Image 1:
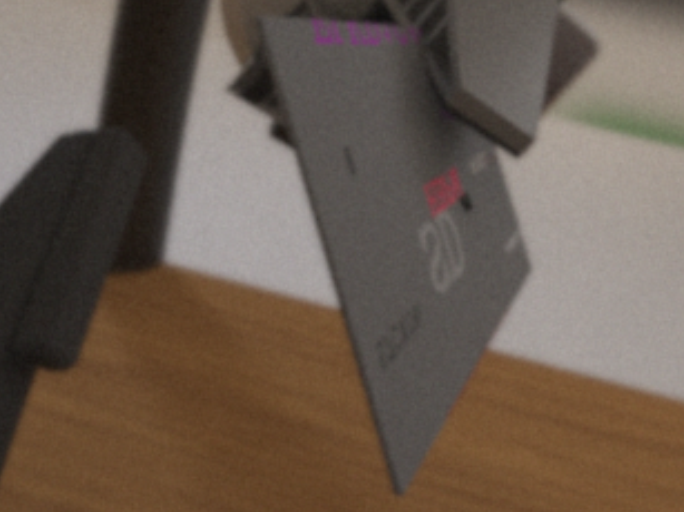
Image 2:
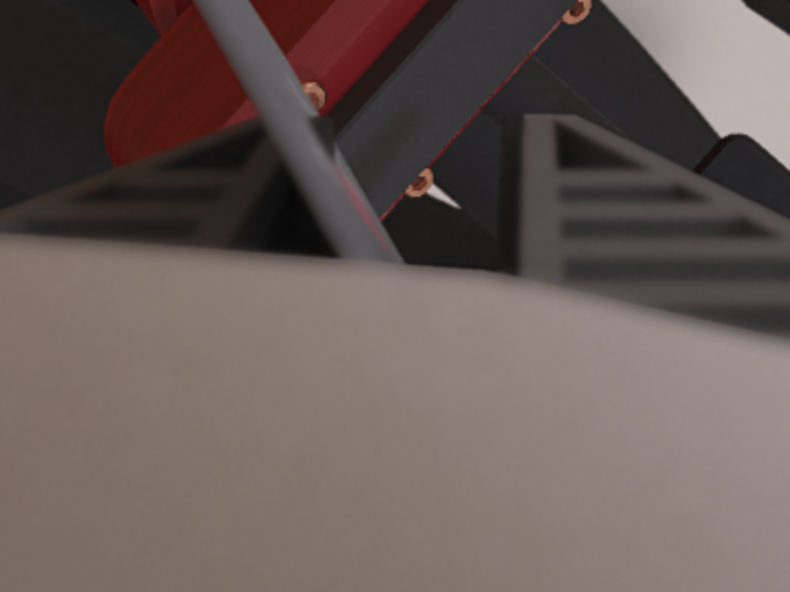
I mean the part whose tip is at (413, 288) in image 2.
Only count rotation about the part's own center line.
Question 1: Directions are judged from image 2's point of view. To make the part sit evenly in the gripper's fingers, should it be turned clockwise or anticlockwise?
Clockwise
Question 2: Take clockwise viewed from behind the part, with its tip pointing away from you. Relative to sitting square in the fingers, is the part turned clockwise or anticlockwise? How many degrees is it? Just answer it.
30 degrees anticlockwise
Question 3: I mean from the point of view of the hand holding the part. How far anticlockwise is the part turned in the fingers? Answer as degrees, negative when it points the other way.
30
